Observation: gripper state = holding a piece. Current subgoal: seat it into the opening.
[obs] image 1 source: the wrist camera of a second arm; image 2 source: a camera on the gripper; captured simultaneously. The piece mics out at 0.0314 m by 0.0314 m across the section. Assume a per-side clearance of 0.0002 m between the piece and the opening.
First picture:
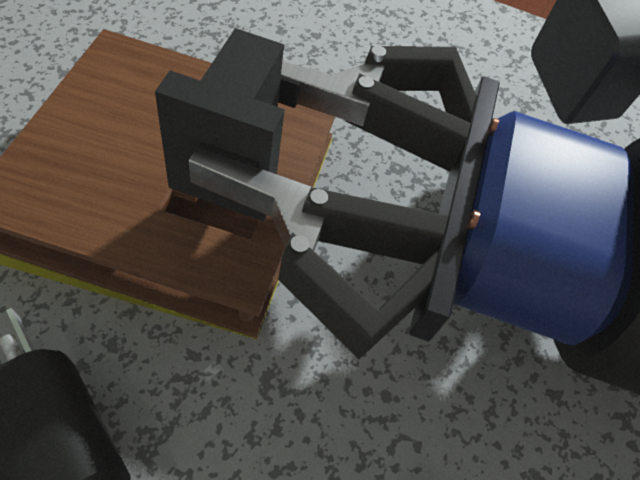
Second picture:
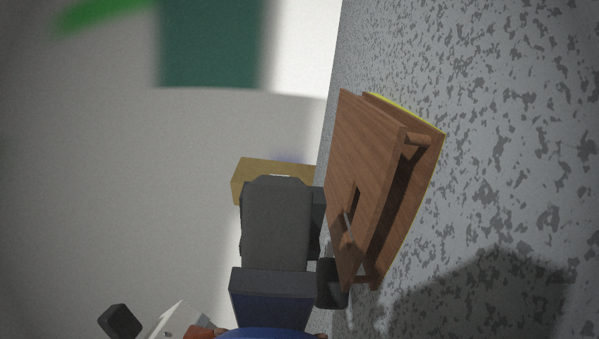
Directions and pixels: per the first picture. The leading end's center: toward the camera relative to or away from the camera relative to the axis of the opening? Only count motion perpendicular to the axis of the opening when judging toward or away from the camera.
Toward
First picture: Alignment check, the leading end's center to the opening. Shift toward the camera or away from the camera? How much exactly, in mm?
Away, 4 mm
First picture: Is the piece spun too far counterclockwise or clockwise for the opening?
Clockwise
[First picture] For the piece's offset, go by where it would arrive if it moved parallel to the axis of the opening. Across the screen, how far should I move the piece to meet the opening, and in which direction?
4 mm to the left
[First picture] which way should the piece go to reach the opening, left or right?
left
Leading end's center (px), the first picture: [235, 167]
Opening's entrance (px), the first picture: [223, 187]
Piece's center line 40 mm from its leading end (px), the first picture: [237, 72]
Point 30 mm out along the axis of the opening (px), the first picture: [222, 129]
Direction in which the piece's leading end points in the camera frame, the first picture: [-0.14, 0.52, 0.84]
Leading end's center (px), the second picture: [319, 219]
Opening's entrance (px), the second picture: [349, 210]
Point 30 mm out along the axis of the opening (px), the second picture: [295, 207]
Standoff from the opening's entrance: 17 mm
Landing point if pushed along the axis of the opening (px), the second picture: [350, 220]
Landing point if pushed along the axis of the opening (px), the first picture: [235, 198]
